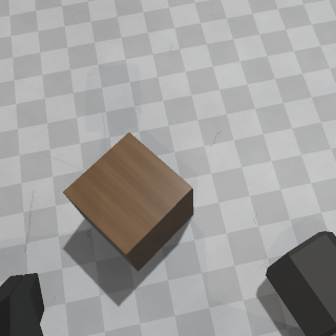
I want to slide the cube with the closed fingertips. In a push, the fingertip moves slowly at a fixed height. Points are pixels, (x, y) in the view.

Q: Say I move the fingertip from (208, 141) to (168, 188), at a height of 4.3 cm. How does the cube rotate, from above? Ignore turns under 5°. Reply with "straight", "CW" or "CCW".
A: CW
